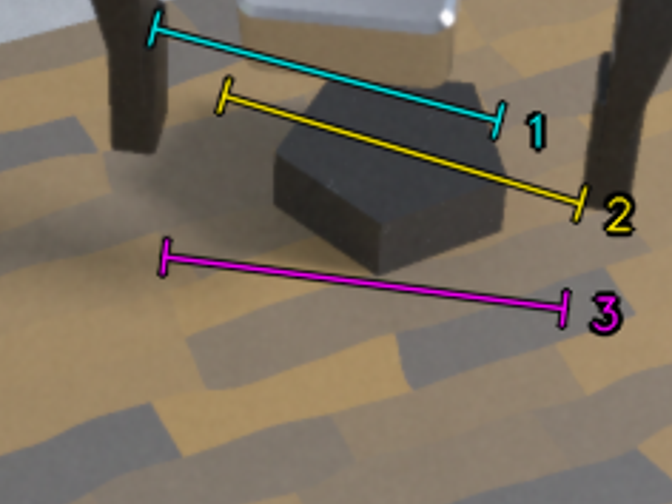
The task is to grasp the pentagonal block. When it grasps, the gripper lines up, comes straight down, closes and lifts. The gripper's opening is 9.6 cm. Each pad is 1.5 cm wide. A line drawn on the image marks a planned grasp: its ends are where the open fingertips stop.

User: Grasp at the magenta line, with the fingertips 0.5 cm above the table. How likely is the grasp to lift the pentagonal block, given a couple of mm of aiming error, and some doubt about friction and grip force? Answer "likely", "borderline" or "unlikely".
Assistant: unlikely
